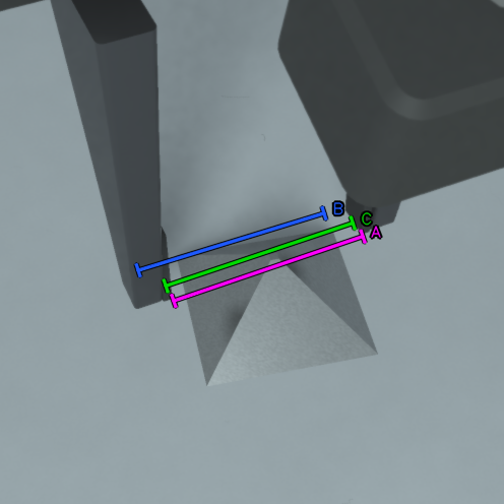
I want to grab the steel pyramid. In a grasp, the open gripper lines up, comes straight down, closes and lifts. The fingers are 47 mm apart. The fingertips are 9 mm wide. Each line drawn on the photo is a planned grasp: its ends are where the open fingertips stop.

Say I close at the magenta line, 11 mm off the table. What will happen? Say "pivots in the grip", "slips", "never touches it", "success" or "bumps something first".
slips
